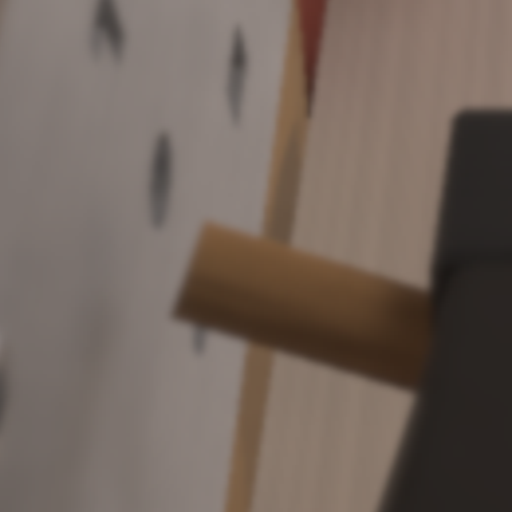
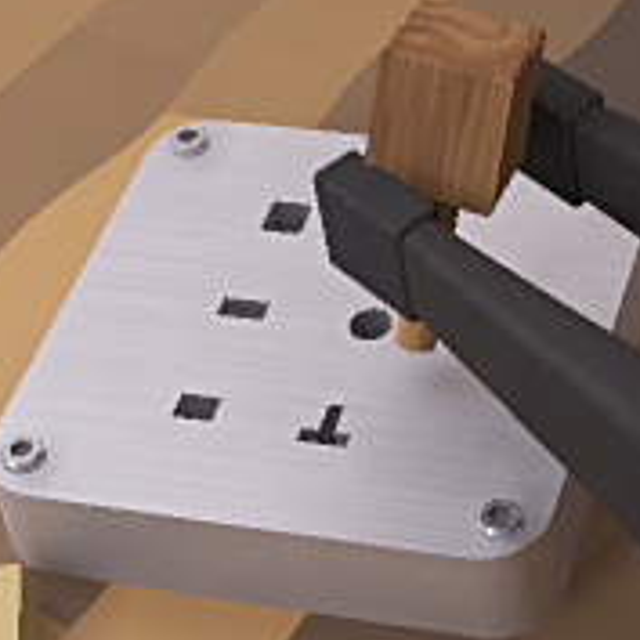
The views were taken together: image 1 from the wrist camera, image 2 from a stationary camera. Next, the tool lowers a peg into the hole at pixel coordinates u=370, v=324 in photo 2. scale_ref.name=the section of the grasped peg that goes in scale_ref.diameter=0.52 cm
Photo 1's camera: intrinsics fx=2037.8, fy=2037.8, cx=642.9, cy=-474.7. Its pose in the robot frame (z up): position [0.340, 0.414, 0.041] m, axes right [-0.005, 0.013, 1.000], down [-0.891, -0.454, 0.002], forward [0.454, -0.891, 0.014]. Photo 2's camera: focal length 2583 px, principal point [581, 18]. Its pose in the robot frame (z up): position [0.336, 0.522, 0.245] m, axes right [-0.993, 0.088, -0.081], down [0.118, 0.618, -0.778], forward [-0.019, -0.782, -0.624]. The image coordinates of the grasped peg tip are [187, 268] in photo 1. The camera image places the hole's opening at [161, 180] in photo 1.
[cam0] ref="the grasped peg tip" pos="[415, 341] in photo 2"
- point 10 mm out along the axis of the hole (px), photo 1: [331, 180]
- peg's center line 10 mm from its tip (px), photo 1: [363, 323]
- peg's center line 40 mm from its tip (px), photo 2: [463, 52]
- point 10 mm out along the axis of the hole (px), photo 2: [360, 267]
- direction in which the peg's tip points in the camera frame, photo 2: [-0.17, 0.89, 0.42]
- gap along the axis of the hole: 3.5 mm
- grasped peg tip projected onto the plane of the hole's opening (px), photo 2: [419, 361]
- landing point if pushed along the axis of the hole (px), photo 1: [123, 268]

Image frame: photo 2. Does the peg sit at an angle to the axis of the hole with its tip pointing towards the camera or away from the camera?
towards

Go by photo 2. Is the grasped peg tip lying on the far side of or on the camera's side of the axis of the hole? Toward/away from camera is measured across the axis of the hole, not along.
camera's side

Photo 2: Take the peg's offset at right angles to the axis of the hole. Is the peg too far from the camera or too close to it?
Too close to the camera, by 7.9 mm.

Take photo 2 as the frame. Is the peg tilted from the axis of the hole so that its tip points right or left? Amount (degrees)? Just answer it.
left, 16.3 deg

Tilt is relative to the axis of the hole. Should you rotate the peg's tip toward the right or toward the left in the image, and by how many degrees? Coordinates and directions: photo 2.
Toward the right, 16.3°

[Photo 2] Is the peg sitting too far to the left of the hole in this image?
No

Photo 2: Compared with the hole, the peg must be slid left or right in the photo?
Left

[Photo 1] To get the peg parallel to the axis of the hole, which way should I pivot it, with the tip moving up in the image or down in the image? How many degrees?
down, 16.8 deg

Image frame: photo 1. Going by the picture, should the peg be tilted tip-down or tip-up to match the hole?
tip-down

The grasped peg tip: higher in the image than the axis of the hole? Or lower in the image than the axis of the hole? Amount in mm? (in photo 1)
lower, 4.7 mm
